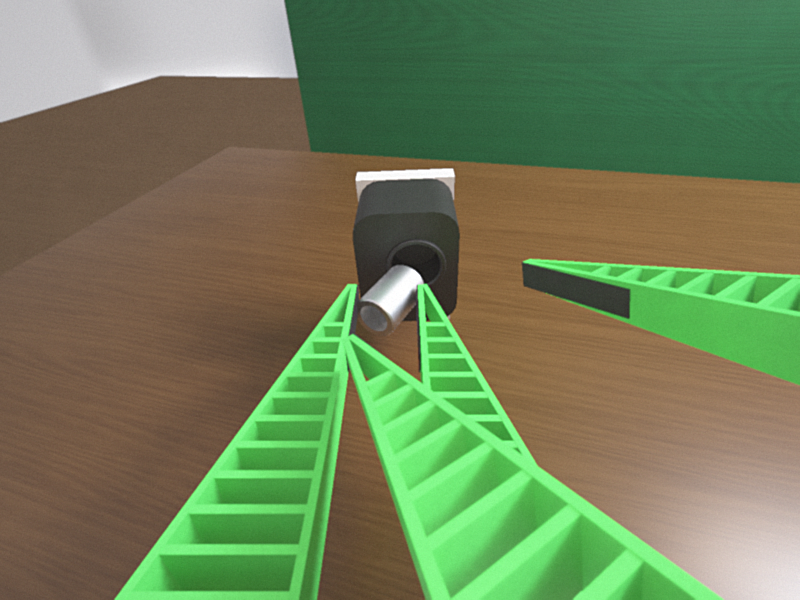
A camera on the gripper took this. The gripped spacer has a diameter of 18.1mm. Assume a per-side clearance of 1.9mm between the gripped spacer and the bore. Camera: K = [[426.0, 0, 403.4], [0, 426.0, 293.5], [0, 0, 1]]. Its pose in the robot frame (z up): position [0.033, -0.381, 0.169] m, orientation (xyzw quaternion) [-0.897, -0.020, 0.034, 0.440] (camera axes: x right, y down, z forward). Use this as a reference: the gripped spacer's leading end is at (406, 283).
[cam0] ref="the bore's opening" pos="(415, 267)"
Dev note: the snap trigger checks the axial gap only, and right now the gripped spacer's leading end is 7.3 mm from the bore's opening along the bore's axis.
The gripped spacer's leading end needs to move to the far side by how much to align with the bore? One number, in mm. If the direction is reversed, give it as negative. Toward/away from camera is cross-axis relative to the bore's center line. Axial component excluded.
-3.5
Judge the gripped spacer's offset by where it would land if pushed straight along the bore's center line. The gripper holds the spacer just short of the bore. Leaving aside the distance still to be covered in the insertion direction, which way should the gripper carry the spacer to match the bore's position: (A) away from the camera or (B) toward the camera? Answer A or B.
B
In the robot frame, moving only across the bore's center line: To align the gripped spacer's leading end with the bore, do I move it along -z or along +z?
+z
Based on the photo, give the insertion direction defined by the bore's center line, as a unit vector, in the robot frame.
[-0.06, 1.00, 0.00]
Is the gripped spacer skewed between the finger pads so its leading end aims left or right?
right
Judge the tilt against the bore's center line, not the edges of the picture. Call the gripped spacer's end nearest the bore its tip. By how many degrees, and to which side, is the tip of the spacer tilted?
29° to the right
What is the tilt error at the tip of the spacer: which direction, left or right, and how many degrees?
Right, 29°
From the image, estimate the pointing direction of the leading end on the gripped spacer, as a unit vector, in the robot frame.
[0.43, 0.90, 0.00]
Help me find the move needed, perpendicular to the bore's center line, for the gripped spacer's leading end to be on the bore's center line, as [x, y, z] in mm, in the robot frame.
[4.5, 0.3, 3.4]
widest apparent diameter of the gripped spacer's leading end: 42 px
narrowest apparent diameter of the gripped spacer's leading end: 29 px
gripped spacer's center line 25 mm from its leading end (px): (375, 317)
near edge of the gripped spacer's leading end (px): (405, 266)
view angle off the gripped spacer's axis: 46 degrees
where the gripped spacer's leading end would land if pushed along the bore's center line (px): (406, 273)
